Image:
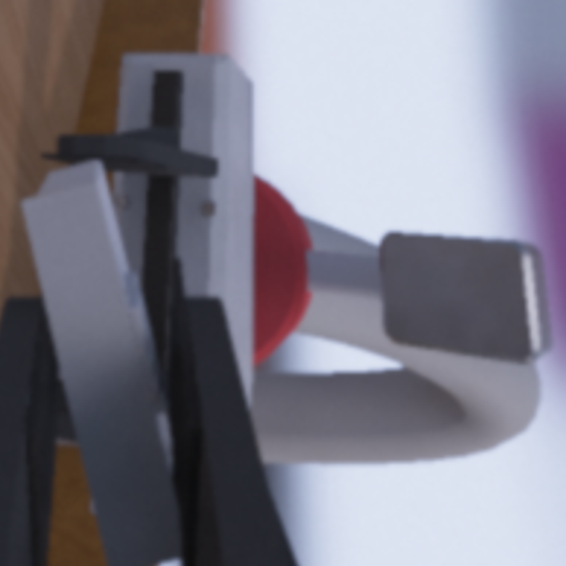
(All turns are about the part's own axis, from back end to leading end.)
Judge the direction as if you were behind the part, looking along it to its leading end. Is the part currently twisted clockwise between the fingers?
no
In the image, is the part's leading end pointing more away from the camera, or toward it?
away
